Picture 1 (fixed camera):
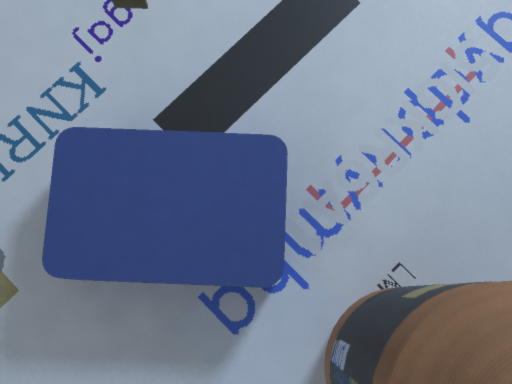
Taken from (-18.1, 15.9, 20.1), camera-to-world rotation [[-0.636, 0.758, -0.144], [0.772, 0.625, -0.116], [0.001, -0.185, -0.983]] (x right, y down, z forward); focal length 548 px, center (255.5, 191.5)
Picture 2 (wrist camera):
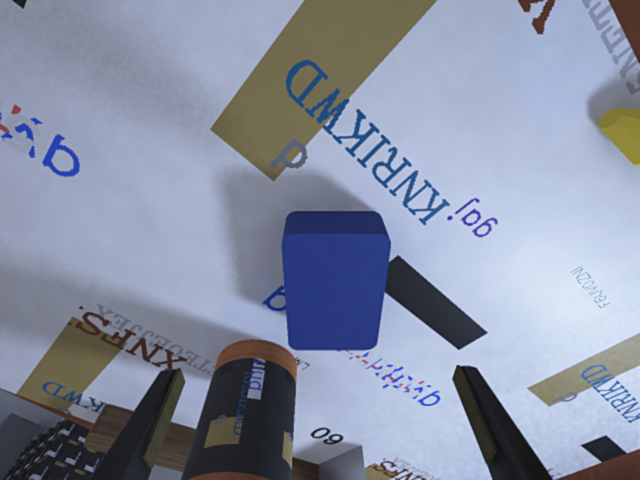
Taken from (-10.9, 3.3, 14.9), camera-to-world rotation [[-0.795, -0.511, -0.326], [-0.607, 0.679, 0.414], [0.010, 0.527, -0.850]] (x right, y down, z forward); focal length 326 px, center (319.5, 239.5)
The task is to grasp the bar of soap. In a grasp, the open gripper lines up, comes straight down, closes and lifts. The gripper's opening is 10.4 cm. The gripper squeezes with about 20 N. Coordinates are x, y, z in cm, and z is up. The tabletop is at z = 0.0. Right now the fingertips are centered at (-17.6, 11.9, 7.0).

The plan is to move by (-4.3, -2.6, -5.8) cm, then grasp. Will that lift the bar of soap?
No

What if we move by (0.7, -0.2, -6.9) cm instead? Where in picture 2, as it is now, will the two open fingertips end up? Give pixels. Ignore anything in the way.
(217, 258) and (404, 256)
